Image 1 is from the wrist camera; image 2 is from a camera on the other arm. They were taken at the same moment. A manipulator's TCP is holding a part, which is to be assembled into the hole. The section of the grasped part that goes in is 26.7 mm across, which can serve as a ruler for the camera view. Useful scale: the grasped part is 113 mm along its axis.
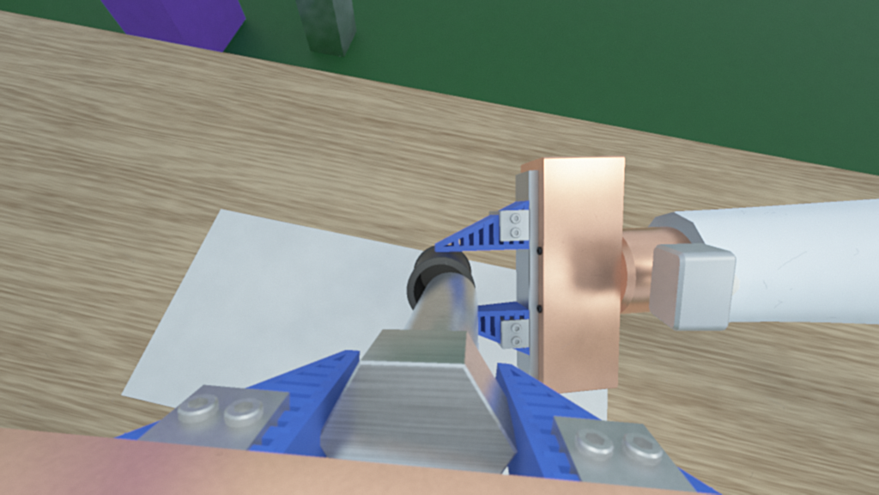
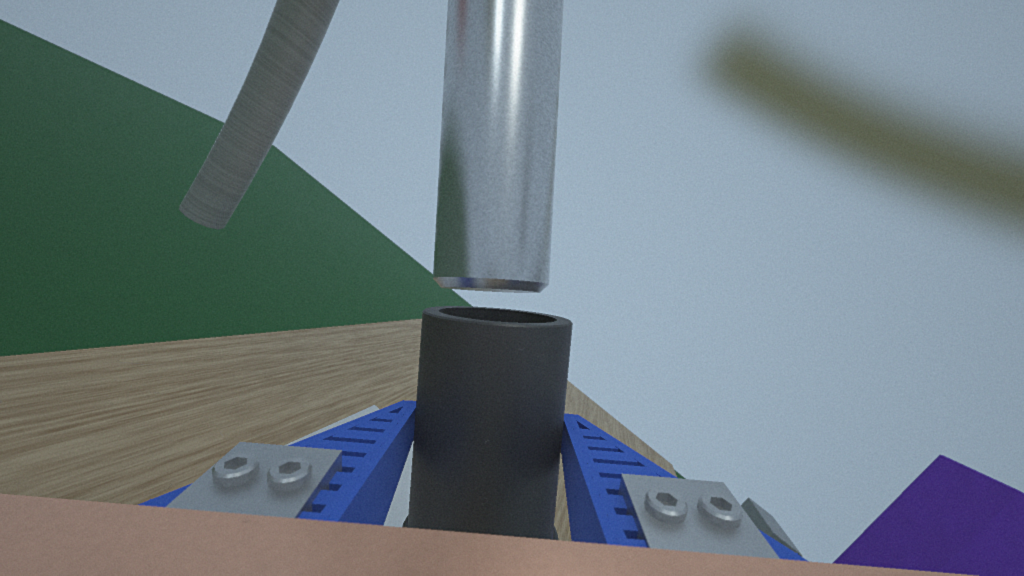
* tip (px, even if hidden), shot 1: (450,297)
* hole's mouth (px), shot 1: (440,291)
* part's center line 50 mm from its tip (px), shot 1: (441,333)
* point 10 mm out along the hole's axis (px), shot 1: (440,295)
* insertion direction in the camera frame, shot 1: [0.03, -0.13, 0.99]
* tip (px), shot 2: (490,290)
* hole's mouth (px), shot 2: (498,314)
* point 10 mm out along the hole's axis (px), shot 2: (501,273)
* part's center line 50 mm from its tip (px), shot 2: (502,75)
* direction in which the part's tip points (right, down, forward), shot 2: [-0.05, 1.00, -0.01]
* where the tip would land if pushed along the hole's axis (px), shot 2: (488,315)
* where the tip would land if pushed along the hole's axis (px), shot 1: (450,294)

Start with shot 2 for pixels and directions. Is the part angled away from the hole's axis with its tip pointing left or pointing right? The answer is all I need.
right

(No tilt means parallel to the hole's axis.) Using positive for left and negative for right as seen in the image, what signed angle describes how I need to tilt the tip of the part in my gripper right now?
1.6°

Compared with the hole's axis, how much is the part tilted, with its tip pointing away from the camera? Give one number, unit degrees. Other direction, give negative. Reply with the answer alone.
-4.5

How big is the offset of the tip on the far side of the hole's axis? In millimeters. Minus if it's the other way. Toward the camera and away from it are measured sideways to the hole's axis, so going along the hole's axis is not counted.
-5

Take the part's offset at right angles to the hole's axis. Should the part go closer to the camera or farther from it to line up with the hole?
Farther
